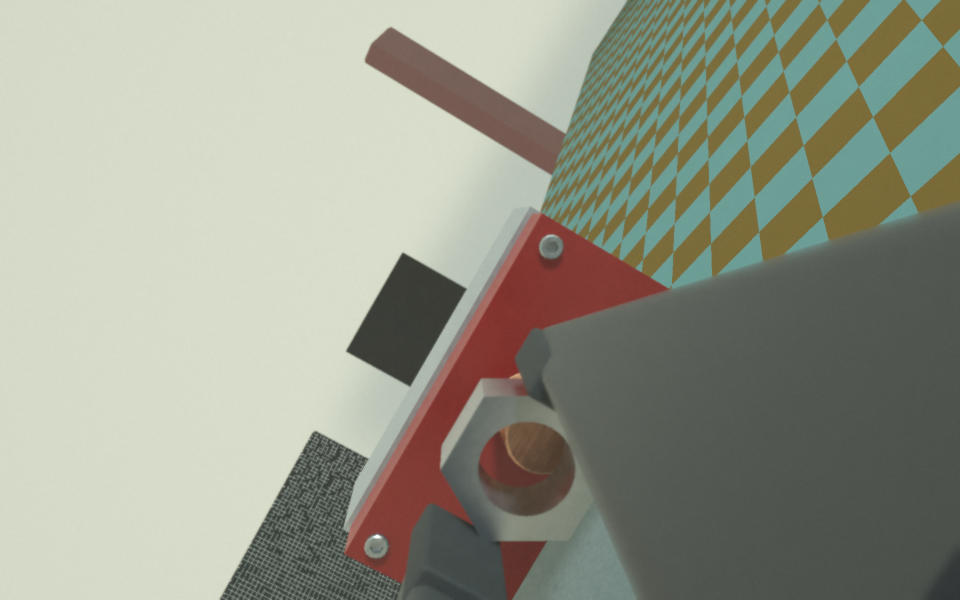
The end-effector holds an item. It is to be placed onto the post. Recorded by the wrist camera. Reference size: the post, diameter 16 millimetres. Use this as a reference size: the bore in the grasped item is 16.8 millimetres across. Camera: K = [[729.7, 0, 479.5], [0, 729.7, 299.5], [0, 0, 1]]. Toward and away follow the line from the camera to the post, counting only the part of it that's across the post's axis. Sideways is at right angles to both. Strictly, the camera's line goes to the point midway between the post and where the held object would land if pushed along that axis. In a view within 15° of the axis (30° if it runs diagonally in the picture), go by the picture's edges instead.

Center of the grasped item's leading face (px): [520, 444]
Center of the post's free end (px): [544, 436]
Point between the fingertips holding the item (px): [507, 451]
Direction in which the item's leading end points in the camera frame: [-0.03, -0.12, 0.99]
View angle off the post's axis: 19°
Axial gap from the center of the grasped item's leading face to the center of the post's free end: 2.6 mm
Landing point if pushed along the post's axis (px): [518, 440]
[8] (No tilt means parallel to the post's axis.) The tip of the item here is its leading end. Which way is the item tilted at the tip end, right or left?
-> Right
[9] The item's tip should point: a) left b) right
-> a
